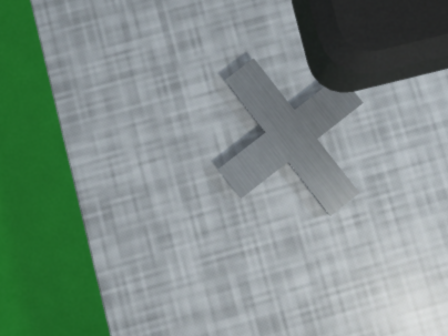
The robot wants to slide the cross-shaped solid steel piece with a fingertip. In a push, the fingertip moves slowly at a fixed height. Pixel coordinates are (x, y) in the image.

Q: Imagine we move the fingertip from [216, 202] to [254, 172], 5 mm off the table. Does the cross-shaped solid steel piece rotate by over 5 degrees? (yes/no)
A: no
